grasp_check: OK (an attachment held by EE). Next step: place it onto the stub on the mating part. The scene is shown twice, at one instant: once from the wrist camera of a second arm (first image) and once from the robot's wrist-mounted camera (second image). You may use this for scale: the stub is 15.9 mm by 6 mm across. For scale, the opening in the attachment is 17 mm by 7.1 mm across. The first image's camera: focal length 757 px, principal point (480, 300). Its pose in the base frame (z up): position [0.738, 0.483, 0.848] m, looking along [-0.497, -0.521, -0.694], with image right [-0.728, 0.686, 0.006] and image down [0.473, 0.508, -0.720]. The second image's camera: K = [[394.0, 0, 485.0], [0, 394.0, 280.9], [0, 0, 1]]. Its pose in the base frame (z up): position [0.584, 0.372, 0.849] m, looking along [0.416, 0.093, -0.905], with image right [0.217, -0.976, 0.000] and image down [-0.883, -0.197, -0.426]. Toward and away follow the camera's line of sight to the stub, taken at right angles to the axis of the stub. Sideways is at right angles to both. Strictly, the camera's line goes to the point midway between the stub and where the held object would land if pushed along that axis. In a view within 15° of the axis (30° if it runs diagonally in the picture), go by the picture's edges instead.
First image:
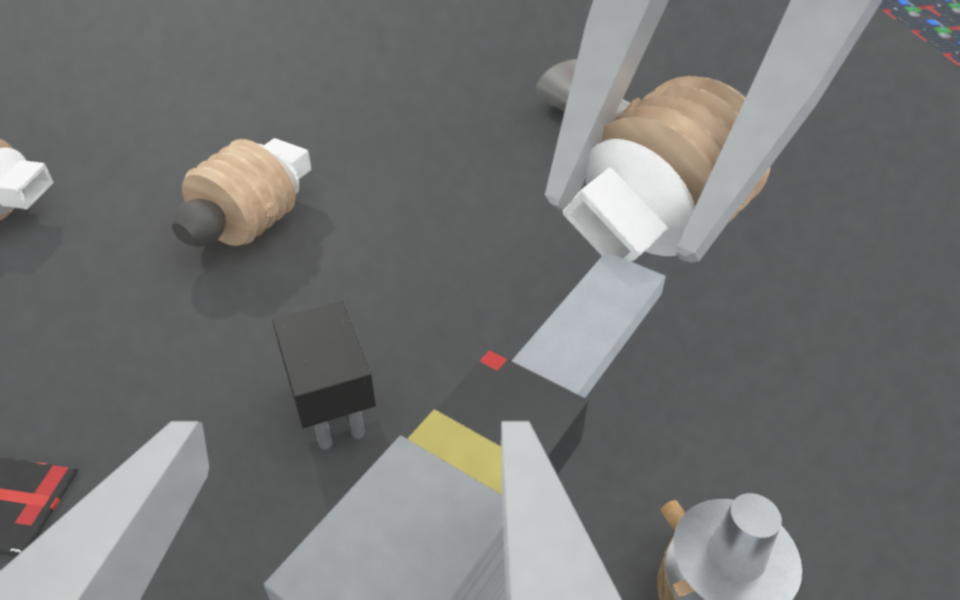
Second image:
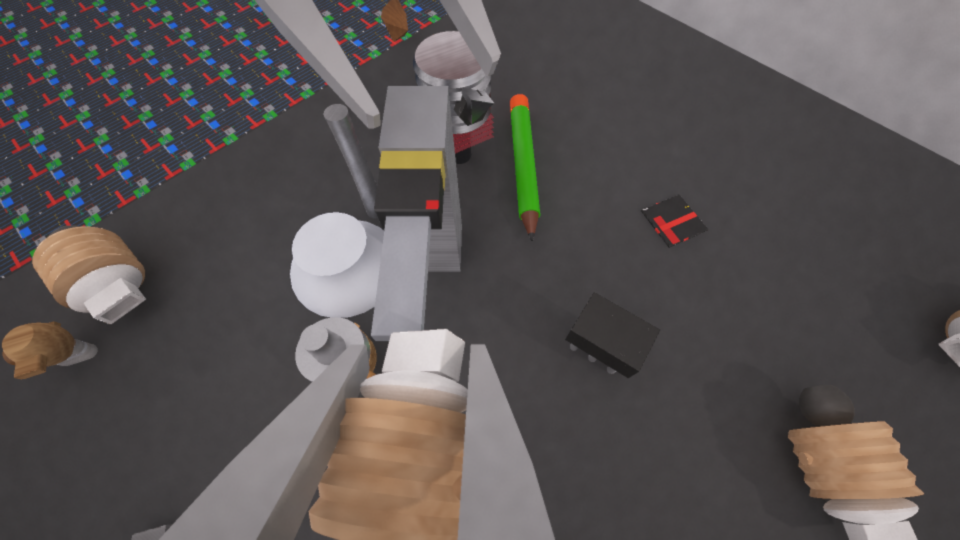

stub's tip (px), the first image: (633, 272)
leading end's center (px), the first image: (599, 232)
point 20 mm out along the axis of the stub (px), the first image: (667, 230)
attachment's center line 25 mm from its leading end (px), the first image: (654, 185)
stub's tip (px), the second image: (397, 338)
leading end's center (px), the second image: (428, 337)
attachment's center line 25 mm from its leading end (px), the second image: (411, 420)
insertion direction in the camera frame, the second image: [0.00, -0.90, 0.43]
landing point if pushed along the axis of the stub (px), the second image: (428, 332)
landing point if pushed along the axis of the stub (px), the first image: (596, 236)
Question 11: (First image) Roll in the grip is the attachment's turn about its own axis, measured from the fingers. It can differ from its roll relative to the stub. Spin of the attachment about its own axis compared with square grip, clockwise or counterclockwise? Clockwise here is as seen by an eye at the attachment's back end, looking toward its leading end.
counterclockwise
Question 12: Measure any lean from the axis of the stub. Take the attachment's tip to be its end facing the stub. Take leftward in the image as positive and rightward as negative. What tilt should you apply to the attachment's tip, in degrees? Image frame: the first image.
-6°
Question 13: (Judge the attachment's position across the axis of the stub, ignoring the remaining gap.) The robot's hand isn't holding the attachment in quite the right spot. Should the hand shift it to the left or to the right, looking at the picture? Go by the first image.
It should shift it to the right.
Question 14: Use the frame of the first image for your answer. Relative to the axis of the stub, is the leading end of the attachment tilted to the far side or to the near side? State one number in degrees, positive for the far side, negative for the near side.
5
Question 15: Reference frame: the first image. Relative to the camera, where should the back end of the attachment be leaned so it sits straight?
Away from the camera
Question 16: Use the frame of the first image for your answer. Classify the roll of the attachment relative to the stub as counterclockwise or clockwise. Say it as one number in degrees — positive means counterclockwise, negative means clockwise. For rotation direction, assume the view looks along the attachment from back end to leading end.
28
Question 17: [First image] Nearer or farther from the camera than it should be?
nearer
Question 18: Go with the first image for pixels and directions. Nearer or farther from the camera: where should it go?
farther
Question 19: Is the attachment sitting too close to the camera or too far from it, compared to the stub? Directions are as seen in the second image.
Too close
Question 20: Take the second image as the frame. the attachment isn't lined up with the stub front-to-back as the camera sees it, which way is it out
forward, toward the camera
